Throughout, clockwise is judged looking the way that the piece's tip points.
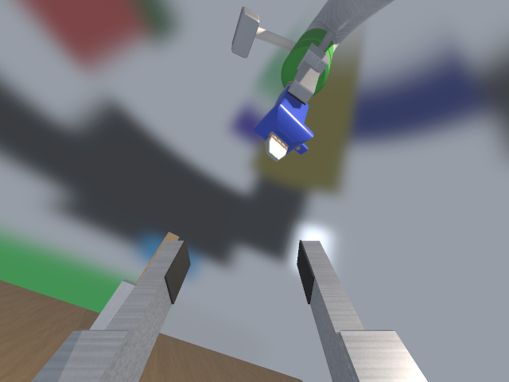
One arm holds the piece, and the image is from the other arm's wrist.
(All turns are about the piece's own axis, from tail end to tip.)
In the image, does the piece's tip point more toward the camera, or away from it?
toward
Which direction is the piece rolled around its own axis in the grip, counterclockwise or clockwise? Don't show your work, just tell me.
counterclockwise
